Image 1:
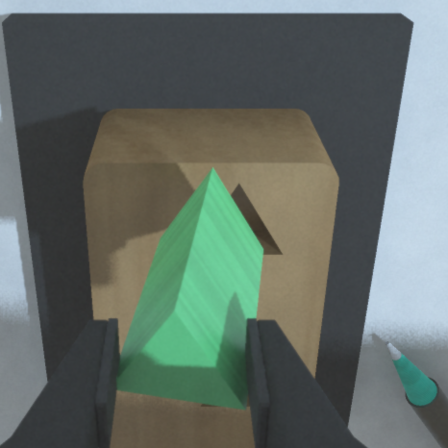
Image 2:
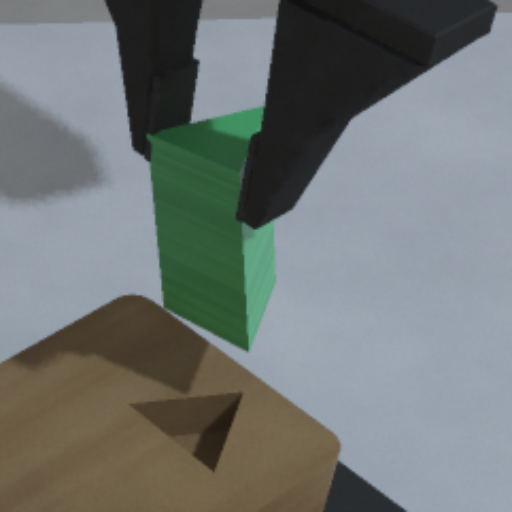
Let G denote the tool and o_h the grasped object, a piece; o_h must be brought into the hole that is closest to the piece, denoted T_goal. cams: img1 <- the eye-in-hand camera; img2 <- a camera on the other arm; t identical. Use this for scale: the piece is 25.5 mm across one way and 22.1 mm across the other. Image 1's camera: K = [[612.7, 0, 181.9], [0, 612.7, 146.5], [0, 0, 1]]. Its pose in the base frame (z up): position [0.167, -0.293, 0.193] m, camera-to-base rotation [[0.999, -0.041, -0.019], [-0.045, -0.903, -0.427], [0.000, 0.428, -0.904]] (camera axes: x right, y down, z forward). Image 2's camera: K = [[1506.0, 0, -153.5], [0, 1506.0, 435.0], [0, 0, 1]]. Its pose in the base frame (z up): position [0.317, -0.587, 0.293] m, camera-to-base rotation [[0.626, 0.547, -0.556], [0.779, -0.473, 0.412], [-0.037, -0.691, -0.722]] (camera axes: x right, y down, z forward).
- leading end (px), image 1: (211, 219)
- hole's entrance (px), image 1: (236, 231)
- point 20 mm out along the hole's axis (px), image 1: (243, 276)
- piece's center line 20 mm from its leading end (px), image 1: (198, 275)
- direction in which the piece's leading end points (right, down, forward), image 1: [0.18, -0.49, 0.85]
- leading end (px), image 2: (229, 313)
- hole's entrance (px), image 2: (195, 422)
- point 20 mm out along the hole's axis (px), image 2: (207, 356)
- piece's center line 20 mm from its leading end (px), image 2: (224, 239)
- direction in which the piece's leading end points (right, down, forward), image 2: [0.21, 0.74, 0.64]
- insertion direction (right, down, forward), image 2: [0.04, 0.69, 0.72]
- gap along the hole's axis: 18.0 mm
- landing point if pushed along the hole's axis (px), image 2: (217, 372)
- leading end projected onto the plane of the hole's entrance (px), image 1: (208, 183)

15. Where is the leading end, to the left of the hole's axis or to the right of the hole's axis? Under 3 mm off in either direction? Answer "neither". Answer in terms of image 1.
left

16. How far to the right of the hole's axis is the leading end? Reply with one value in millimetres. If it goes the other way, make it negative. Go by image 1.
-6.0

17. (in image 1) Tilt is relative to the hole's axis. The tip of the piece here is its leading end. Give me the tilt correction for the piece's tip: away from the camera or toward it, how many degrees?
Away from the camera, 3°

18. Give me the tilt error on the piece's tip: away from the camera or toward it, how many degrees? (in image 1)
Toward the camera, 3°

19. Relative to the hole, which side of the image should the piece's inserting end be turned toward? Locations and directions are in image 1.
Left

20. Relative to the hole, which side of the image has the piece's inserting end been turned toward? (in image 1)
Right

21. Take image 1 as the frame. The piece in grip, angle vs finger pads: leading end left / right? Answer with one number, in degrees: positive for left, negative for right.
-10

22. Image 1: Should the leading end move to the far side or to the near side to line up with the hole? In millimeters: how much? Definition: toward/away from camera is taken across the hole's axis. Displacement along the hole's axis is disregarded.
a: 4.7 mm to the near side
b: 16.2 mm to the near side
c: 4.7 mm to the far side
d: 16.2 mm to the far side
d

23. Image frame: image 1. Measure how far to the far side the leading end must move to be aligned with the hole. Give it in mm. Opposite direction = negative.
+16.2

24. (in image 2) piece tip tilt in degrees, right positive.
11

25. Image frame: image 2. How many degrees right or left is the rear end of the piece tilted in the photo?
11° left.
